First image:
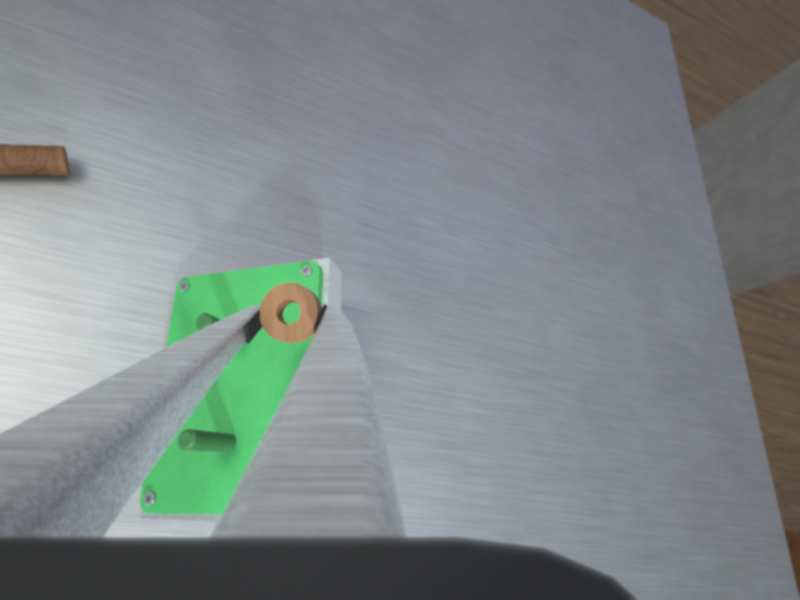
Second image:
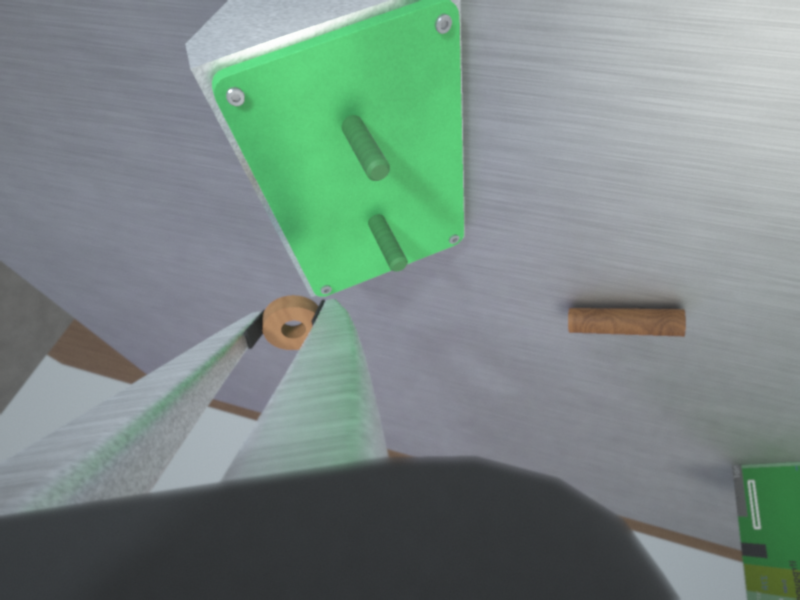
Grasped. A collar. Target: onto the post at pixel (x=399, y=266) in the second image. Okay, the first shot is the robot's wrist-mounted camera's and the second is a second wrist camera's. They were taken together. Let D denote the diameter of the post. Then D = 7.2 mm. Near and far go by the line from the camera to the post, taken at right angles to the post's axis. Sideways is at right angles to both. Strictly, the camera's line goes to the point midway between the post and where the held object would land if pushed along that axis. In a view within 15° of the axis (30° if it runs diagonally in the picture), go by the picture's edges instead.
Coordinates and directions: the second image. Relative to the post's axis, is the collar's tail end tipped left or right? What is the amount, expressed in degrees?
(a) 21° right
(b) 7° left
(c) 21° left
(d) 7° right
b
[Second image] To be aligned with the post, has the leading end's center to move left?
no
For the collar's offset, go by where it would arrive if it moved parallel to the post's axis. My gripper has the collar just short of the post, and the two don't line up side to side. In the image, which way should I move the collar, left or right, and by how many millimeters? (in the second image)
Right, 41.3 mm
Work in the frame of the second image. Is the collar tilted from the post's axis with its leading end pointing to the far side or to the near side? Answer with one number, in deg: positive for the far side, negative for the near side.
13
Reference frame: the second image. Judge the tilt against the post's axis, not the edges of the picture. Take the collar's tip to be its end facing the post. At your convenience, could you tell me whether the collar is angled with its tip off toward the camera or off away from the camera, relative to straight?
Away
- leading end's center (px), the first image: (294, 314)
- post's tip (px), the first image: (201, 320)
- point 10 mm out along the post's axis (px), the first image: (183, 312)
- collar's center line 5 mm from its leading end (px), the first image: (289, 312)
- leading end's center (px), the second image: (293, 316)
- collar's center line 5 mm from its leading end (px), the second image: (293, 326)
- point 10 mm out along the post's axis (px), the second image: (410, 286)
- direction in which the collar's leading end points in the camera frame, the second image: [-0.19, -0.65, 0.74]
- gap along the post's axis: 0.60 cm
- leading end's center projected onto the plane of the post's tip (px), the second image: (289, 303)
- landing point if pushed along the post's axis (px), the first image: (302, 319)
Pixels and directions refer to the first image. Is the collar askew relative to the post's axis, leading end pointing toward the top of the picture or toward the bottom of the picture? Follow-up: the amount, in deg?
up, 7°
